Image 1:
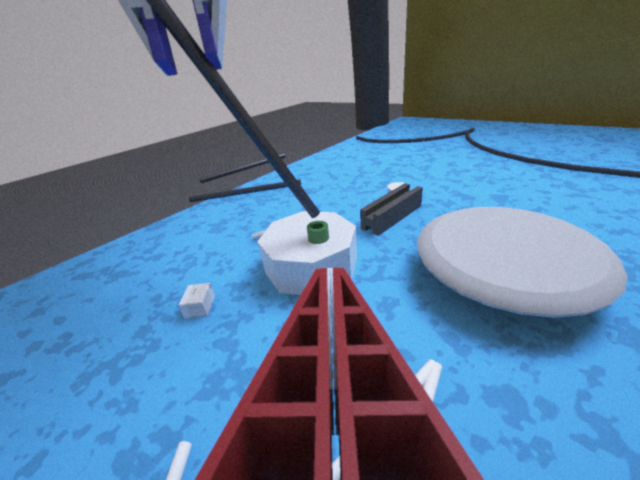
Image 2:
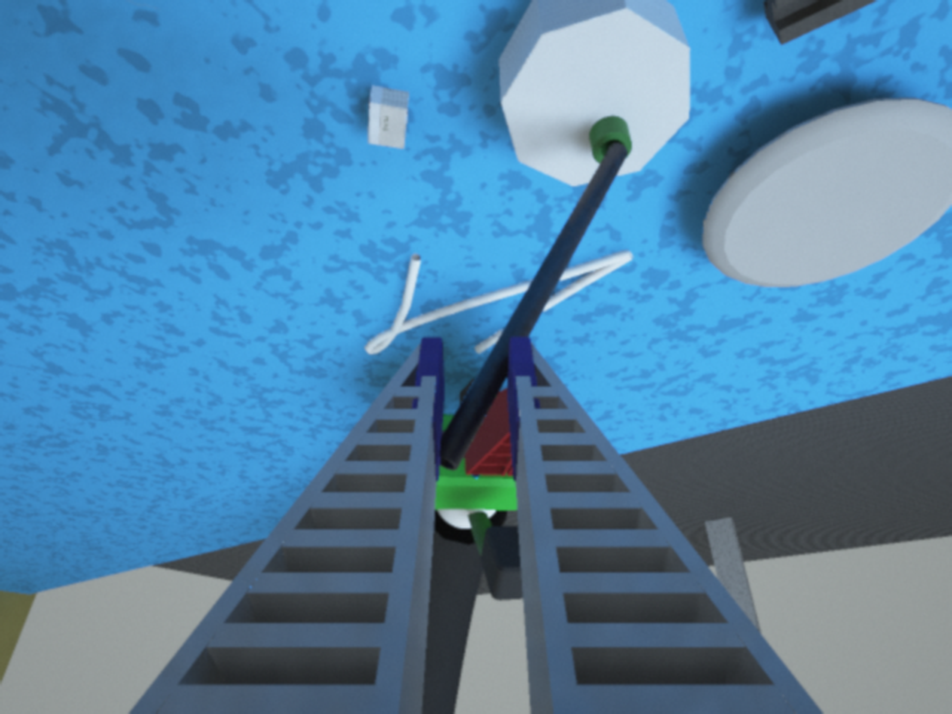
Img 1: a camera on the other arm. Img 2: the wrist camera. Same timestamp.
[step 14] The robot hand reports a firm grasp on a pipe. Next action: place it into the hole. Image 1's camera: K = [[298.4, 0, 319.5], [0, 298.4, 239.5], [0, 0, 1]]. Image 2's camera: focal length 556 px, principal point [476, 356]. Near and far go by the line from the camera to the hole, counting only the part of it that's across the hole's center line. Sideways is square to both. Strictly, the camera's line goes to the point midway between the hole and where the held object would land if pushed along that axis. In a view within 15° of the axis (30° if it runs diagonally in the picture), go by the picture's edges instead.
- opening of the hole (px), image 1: [317, 225]
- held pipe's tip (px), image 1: [315, 214]
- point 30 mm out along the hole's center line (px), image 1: [311, 183]
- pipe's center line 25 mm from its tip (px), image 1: [294, 186]
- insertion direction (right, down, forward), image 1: [0.10, 0.84, 0.54]
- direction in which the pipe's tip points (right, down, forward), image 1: [0.53, 0.67, 0.52]
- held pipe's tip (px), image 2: [617, 152]
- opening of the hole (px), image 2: [612, 150]
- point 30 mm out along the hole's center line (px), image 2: [623, 206]
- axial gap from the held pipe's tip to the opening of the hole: 6 mm
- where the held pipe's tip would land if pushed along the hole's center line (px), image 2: [615, 141]
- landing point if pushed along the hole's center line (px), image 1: [316, 222]

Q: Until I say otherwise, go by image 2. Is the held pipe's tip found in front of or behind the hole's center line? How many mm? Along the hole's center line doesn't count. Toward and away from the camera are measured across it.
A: in front, 3 mm

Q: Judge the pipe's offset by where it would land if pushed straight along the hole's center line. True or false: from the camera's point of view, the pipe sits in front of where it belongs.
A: True

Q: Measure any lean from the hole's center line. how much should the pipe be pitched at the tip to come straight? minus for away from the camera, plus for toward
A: +11°

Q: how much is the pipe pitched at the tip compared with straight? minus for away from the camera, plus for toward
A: -11°

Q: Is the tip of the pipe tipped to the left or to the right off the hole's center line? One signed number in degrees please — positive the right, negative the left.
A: 24

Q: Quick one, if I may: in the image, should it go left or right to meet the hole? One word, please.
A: left

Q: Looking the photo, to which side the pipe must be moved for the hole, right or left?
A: Left
